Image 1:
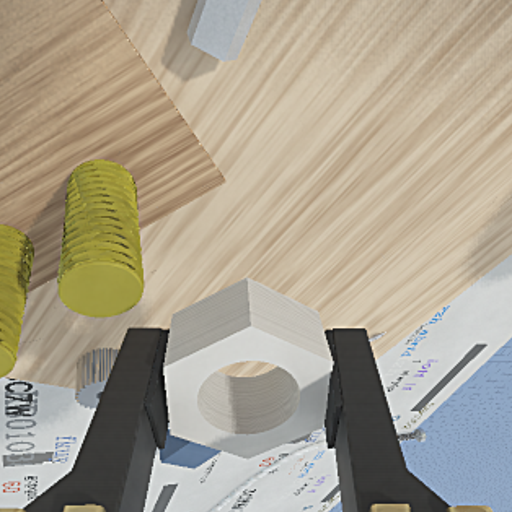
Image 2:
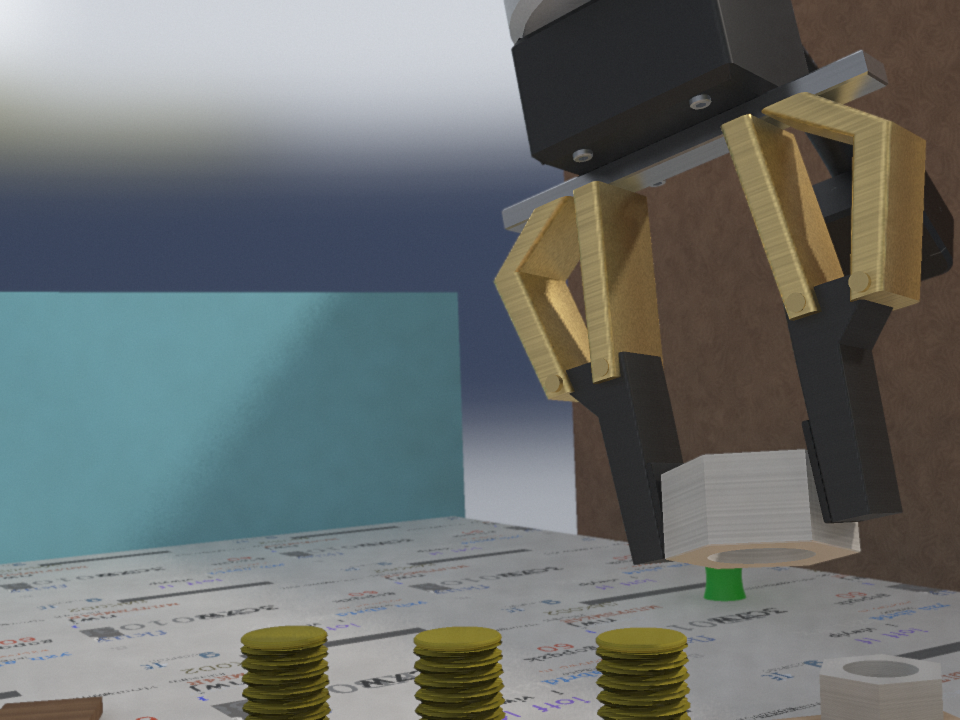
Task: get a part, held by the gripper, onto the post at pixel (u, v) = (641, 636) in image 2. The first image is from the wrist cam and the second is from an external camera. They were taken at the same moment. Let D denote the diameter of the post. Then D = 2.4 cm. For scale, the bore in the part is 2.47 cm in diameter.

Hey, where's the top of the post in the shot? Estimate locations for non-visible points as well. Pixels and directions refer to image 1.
[101, 292]
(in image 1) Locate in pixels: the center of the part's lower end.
[245, 344]
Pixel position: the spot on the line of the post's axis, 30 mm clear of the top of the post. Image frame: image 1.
[100, 381]
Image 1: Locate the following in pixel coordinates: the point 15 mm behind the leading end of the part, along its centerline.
[248, 383]
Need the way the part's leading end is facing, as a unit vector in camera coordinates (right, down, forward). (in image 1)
[-0.10, -0.52, 0.85]
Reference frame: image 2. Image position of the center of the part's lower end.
[761, 556]
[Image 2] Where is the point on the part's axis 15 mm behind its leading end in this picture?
[756, 492]
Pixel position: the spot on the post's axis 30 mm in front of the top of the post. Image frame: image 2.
[636, 517]
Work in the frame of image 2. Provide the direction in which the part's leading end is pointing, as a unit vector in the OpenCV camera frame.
[0.01, 0.96, -0.29]
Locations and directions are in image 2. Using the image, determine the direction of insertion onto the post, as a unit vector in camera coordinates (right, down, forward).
[0.04, 1.00, -0.01]
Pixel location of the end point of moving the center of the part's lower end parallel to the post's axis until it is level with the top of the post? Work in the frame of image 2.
[765, 656]
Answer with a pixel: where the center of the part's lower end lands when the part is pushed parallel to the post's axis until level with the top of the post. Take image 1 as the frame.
[230, 285]
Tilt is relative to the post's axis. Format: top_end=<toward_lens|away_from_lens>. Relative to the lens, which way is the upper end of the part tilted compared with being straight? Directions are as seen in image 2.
top_end=away_from_lens
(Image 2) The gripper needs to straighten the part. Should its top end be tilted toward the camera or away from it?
toward
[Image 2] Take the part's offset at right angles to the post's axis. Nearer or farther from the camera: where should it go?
farther
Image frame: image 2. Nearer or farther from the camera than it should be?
nearer
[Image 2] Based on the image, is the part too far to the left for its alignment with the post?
No
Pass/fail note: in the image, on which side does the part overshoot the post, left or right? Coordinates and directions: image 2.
Right
